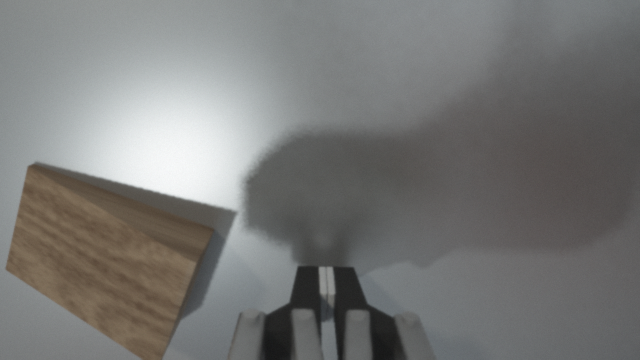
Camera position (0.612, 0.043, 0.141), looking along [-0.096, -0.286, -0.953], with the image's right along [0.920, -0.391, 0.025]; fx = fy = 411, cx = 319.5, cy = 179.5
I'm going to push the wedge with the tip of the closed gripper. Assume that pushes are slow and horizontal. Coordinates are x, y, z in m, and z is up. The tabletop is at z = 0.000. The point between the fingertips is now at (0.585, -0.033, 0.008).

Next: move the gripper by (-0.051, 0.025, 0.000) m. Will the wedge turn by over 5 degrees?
No
